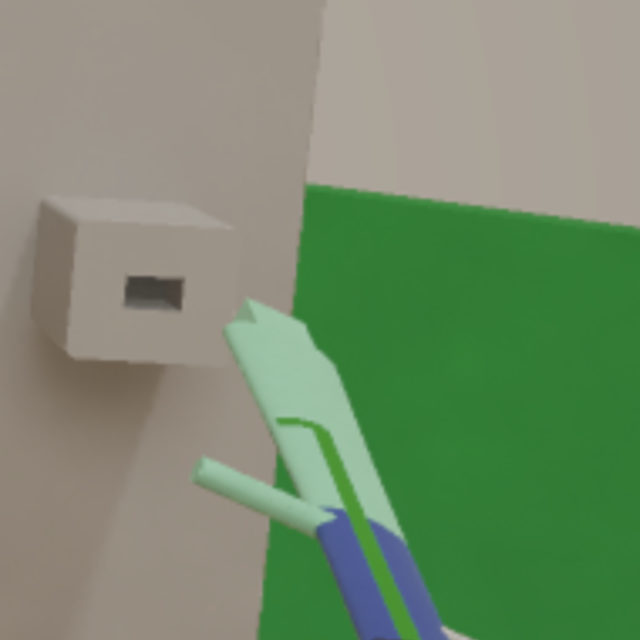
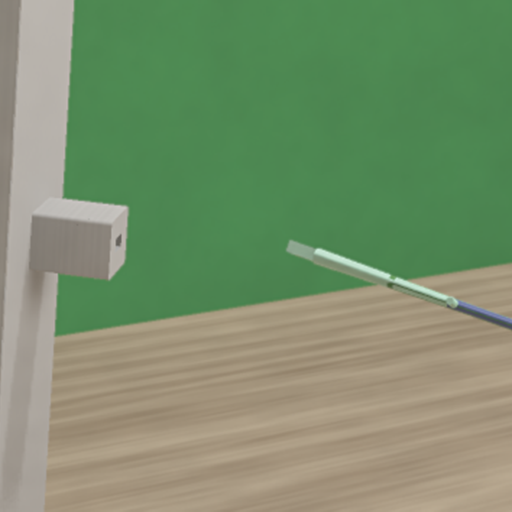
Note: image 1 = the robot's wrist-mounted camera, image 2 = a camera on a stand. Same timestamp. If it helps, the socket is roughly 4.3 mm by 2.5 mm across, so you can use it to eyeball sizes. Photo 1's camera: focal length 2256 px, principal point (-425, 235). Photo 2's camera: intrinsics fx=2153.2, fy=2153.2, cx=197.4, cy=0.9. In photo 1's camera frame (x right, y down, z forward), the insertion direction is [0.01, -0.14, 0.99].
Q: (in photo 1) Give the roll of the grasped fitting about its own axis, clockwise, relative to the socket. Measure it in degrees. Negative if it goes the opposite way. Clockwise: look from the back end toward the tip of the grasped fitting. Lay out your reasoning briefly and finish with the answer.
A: Across its tip, its midline runs from (258, 336) to (274, 309)
Matched to the socket, that would run from (264, 338) to (268, 307)
So it's rolled about 21° clockwise
Answer: 21

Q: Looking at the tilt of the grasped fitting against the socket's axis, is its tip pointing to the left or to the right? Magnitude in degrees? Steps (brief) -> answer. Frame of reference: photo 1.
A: Tip at (266, 323)
30 mm back along its center line: (365, 549)
If it were straight, that would be at (456, 440)
The difference has a component of 79.7 px to the left
At about 21.39 px/mm, that's 79.7 / 21.39 = 3.7 mm
Its back end leans asin(3.7 / 30) = 7° that way, so its tip points to the right
Answer: right, 7°

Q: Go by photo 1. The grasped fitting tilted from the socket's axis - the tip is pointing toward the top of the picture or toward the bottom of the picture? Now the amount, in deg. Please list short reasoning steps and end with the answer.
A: Tip at (266, 323)
30 mm back along its center line: (365, 549)
If it were straight, that would be at (456, 440)
The difference has a component of 112.6 px toward the bottom of the picture
At about 20.78 px/mm, that's 112.6 / 20.78 = 5.4 mm
Its back end leans asin(5.4 / 30) = 10° that way, so its tip points toward the top of the picture
Answer: up, 10°

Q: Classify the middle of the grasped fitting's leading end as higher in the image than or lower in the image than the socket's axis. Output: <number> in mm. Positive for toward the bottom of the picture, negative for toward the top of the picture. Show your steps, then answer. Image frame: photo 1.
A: Tip at (266, 323), socket at (153, 293)
Gap along the axis ≈ 29.9 mm
Pushed straight in, it lands at (145, 248)
Its miss has a component of 45.6 px toward the top of the picture
Scale that way ≈ 13.55 px/mm
Offset = 45.6 / 13.55 = 3.4 mm
Answer: -3.4
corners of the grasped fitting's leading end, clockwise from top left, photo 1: (246, 296), (303, 322), (286, 349), (229, 323)
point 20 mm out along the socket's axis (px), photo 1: (230, 346)
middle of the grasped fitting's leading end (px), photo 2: (289, 246)
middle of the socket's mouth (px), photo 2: (118, 242)
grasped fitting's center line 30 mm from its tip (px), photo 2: (457, 305)
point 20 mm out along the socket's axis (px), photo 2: (232, 256)
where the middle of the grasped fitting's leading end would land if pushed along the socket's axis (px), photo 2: (118, 225)

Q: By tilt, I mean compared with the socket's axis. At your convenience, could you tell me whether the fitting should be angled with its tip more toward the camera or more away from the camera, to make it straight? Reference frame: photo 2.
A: Toward

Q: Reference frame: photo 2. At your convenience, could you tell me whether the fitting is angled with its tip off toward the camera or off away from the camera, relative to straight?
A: Away
